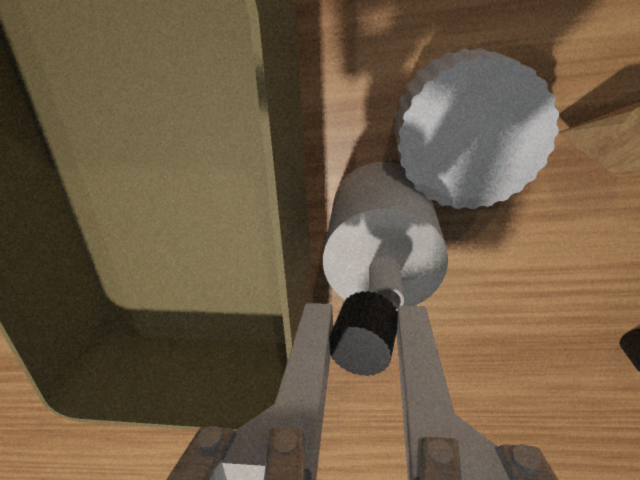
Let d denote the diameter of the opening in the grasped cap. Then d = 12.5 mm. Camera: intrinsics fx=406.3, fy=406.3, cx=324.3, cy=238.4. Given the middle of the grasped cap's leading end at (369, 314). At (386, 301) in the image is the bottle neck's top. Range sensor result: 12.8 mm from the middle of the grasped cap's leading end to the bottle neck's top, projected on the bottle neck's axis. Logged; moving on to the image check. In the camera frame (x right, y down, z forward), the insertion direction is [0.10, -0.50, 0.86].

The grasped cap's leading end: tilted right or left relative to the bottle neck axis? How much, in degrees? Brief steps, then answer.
Leading end at (369, 314)
10 mm back along its center line: (362, 337)
If it were straight, that would be at (369, 338)
The difference has a component of 6.8 px left
At about 3.62 px/mm, that's 6.8 / 3.62 = 1.9 mm
Its back end leans asin(1.9 / 10) = 11° that way, so its leading end points right
Answer: Right, 11°
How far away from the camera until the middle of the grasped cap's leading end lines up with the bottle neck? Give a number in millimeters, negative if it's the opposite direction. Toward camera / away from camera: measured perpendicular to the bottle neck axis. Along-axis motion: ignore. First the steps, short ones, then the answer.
Leading end at (369, 314), bottle neck at (386, 301)
Gap along the axis ≈ 12.8 mm
Pushed straight on, it lands at (369, 288)
Its miss has a component of 12.6 px closer to the camera
Scale that way ≈ 2.43 px/mm
Offset = 12.6 / 2.43 = 5.2 mm
Answer: 5.2
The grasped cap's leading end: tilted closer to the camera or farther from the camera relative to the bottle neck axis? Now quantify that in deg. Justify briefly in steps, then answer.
Leading end at (369, 314)
10 mm back along its center line: (362, 337)
If it were straight, that would be at (369, 338)
The difference has a component of 0.4 px closer to the camera
At about 2.69 px/mm, that's 0.4 / 2.69 = 0.1 mm
Its back end leans asin(0.1 / 10) = 1° that way, so its leading end points farther from the camera
Answer: Farther, 1°
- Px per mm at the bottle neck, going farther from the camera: 2.4
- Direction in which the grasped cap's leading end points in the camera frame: [0.28, -0.48, 0.83]
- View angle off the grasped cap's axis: 41°
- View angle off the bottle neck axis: 39°
